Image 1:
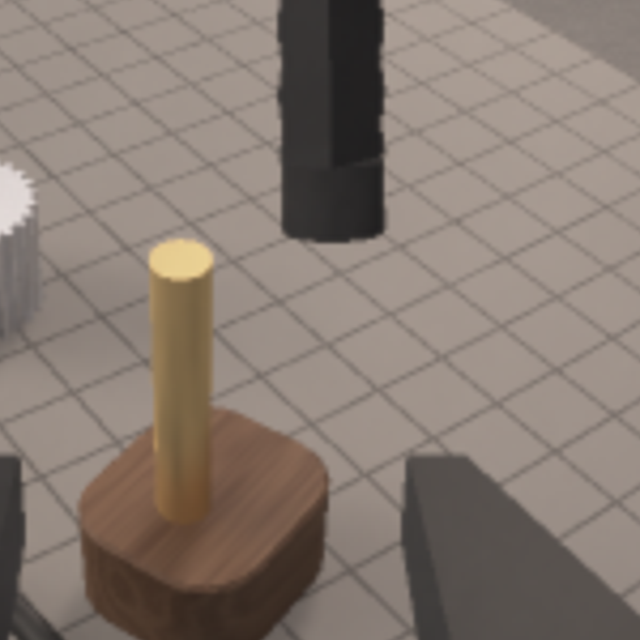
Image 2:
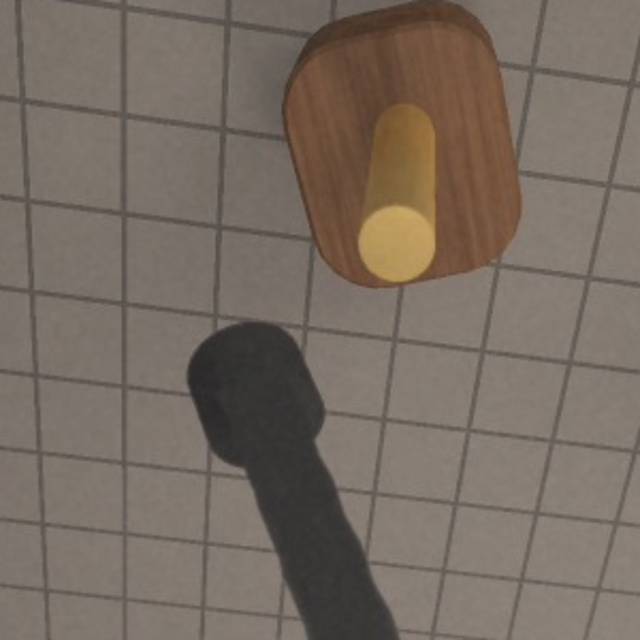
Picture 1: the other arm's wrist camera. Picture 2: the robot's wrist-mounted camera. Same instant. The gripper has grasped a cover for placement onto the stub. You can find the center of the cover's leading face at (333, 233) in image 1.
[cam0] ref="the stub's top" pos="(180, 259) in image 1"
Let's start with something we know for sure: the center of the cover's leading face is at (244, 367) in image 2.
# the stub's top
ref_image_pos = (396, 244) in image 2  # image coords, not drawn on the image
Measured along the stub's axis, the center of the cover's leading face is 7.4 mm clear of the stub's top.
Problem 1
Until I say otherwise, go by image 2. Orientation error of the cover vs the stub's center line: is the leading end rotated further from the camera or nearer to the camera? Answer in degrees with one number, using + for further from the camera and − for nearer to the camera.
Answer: -12
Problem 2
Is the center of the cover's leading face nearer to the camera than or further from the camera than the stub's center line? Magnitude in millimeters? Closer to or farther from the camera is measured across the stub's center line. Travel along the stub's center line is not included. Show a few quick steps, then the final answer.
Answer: Image 2: leading end at (244, 367), stub at (396, 244)
Image 1: leading end at (333, 233), stub at (180, 259)
Let g be the gap along the axis, d the offset away from image 2's camera, and s the offset to the right in image 2
s ≈ -12.7 mm
In image 2 it looks 13.2 mm out along the axis: 0.32 g + 0.94 d + 0.15 s = 13.2
In image 1 it looks 2.7 mm out along the axis: 0.79 g + 0.28 d + 0.55 s = 2.7
Solving: g = 7.5 mm, d = 13.5 mm
Answer: 13.5 mm further
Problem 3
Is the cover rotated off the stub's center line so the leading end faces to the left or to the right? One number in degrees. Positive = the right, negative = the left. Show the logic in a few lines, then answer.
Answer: Leading end at (244, 367)
30 mm back along its center line: (331, 587)
If it were straight, that would be at (197, 521)
The difference has a component of 144.3 px to the right
At about 12.03 px/mm, that's 144.3 / 12.03 = 12.0 mm
Its rear end leans asin(12.0 / 30) = 24° that way, so its leading end points to the left
Answer: -24
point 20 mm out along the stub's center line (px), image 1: (178, 120)
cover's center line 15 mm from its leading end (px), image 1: (332, 104)
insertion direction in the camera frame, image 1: [0.00, 0.84, 0.55]
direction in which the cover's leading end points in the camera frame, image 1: [0.02, 0.99, 0.12]
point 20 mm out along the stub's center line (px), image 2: (391, 319)
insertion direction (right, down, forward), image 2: [0.00, -0.57, 0.82]
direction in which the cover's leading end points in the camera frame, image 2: [-0.34, -0.74, 0.57]
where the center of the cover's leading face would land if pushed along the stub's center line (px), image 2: (252, 339)
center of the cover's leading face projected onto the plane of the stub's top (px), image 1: (330, 283)
